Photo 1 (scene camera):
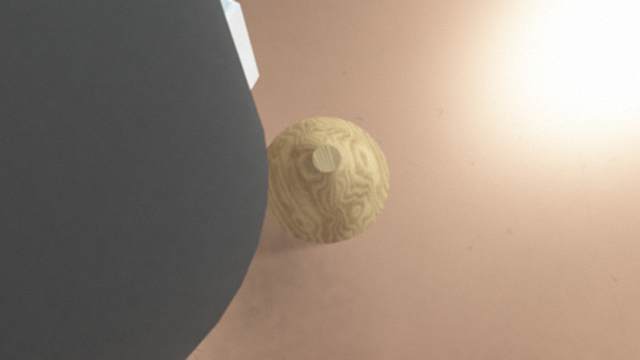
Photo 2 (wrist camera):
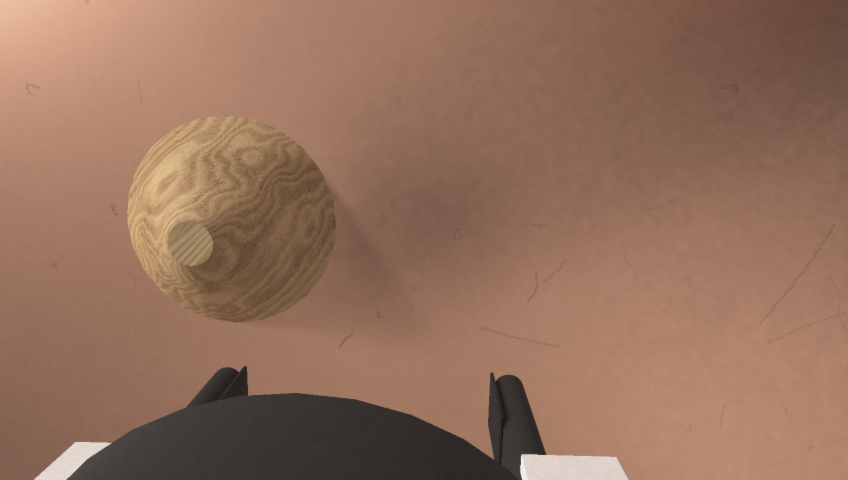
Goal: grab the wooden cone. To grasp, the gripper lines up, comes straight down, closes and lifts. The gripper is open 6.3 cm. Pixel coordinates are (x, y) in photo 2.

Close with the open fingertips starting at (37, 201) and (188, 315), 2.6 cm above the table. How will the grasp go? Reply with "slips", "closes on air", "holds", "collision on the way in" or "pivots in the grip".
closes on air
